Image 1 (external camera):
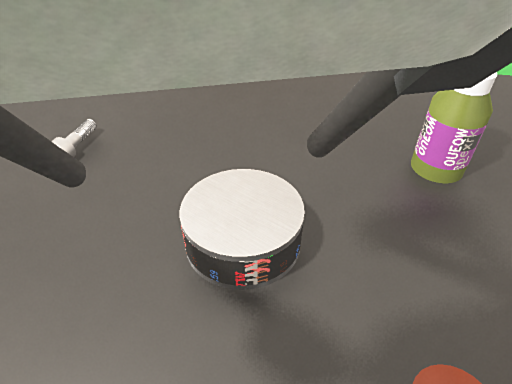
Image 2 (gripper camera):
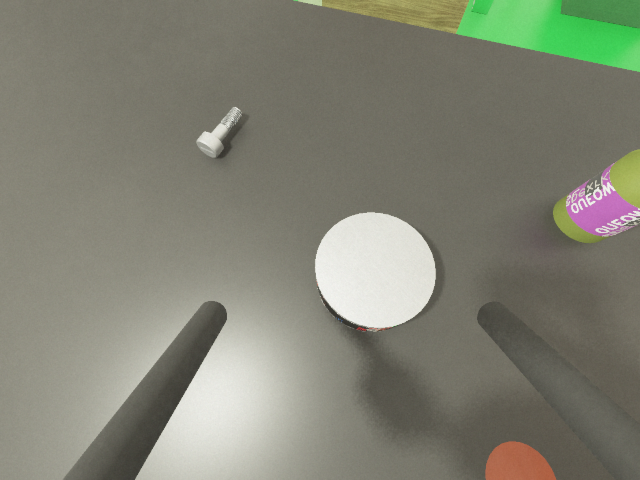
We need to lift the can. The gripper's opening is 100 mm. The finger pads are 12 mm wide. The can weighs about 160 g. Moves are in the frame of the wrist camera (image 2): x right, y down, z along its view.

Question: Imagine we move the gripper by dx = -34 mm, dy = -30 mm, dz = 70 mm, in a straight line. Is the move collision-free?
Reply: Yes.

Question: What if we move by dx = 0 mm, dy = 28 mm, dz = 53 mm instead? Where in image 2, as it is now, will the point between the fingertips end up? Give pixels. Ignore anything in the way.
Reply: (341, 337)

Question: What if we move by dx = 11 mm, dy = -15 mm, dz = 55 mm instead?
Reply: (358, 264)

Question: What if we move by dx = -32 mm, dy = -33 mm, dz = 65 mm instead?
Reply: (289, 235)

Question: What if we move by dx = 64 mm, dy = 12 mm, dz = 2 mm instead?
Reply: (506, 341)

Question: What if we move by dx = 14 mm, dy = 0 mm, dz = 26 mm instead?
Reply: (372, 299)

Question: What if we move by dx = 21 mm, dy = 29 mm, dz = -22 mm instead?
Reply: (420, 417)

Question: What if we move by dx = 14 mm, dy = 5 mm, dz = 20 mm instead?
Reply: (376, 313)

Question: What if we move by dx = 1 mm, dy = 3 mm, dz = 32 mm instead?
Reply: (346, 303)
